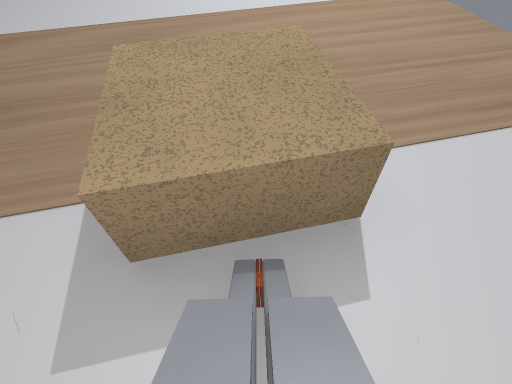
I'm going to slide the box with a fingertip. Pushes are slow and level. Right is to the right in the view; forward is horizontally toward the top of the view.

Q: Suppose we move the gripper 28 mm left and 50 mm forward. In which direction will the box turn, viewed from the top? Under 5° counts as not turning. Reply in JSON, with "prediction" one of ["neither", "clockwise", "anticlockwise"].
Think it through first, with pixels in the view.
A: The push goes from (259, 267) to (210, 187).
In the view, it goes mostly up.
The center of mass is at (228, 124). Projected to the push's height, it's at (231, 151).
The push's line passes left of the center of mass.
Pushing up, left of the center of mass, turns it clockwise.
Answer: {"prediction": "clockwise"}
